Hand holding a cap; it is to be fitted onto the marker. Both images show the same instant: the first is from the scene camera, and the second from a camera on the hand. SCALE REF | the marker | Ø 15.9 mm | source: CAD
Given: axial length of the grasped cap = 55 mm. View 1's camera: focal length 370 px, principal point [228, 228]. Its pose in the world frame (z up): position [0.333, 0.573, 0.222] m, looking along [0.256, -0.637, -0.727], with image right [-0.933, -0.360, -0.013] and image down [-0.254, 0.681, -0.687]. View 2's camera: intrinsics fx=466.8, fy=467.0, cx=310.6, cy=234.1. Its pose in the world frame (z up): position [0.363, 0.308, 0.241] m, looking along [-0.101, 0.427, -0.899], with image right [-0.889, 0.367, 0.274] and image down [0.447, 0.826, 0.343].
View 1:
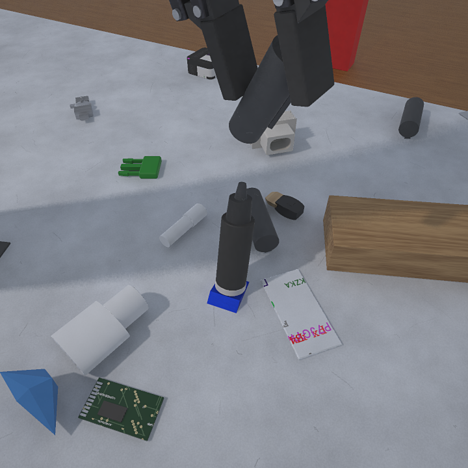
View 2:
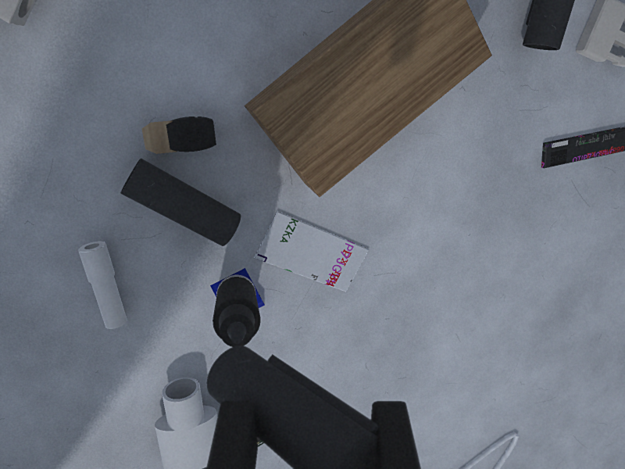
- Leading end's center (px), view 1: [244, 129]
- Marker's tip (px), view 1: [242, 183]
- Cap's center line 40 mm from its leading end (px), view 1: [277, 76]
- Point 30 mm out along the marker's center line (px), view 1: [248, 134]
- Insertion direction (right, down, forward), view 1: [-0.09, 0.85, 0.52]
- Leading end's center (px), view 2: [231, 372]
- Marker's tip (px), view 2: [237, 338]
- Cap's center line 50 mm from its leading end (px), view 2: [343, 459]
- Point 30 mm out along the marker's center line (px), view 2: [237, 366]
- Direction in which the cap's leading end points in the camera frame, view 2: [-0.69, -0.25, 0.67]
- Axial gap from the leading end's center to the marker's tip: 32.2 mm
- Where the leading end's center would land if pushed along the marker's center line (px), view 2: [231, 341]
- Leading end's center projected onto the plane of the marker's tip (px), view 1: [238, 182]
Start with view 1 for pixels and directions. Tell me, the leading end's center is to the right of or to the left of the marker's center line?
Left
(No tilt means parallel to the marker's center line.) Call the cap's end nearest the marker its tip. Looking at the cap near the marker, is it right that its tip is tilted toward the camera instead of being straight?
No
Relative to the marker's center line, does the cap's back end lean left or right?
Right
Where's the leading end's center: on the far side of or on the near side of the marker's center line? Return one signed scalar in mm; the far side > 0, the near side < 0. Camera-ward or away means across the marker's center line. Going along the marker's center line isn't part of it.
0.5
